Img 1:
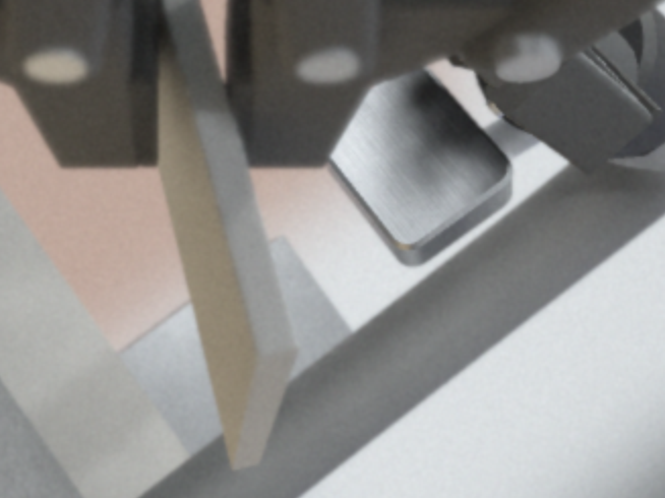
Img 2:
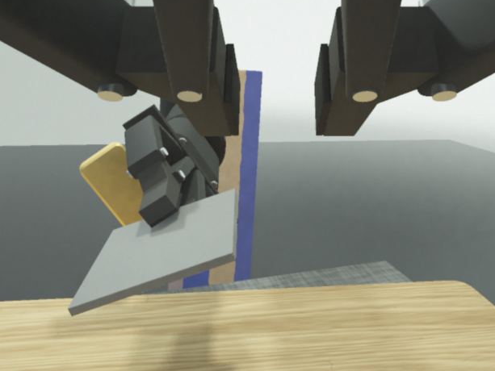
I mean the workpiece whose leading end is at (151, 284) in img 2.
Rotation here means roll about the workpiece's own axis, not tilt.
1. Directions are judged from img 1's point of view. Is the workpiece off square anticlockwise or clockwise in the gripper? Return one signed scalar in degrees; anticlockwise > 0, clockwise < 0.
13

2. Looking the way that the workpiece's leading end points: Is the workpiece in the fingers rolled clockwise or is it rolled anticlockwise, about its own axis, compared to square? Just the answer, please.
anticlockwise

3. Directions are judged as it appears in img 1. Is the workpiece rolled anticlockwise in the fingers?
yes

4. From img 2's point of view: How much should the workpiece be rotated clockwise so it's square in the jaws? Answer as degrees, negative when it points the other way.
-13
